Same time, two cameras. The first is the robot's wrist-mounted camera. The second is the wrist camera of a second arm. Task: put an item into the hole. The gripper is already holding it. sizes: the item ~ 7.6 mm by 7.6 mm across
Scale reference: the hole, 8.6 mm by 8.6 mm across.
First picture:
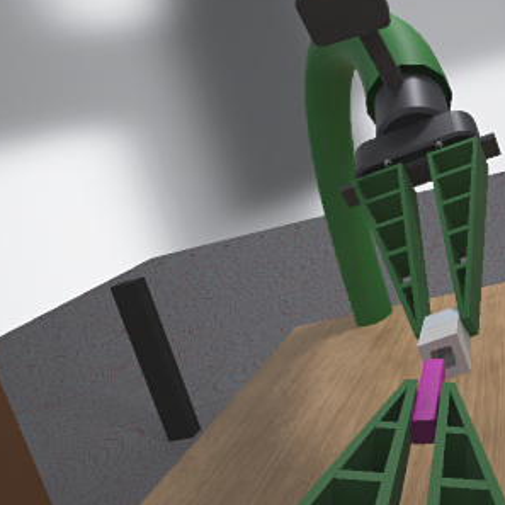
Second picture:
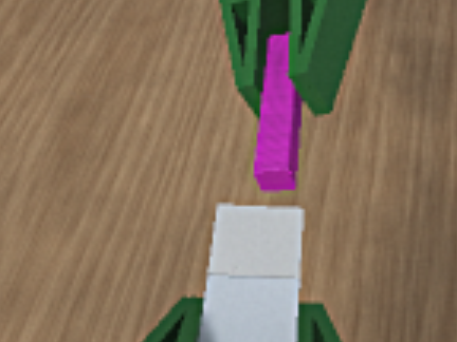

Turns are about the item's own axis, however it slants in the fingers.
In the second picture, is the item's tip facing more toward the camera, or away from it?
Toward
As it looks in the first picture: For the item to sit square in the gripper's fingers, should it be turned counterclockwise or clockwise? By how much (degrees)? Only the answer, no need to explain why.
Clockwise, 8°
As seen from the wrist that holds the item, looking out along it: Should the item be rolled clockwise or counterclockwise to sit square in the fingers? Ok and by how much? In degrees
Clockwise, 8°
